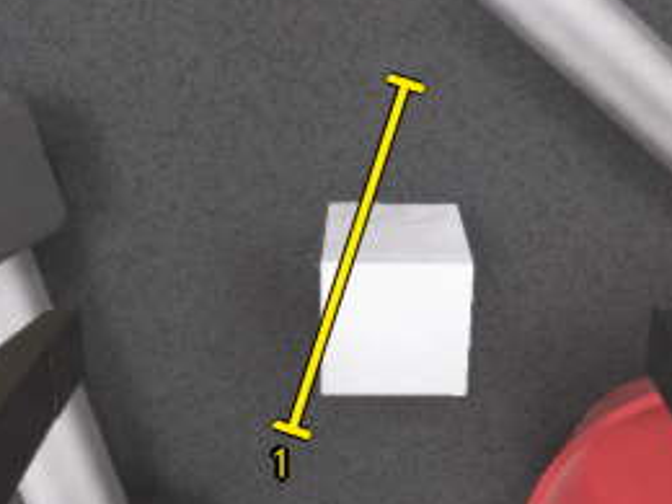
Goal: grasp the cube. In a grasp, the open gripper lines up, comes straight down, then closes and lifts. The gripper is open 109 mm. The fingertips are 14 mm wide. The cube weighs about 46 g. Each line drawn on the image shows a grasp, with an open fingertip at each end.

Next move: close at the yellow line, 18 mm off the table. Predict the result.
It's held firmly, and lifts cleanly.
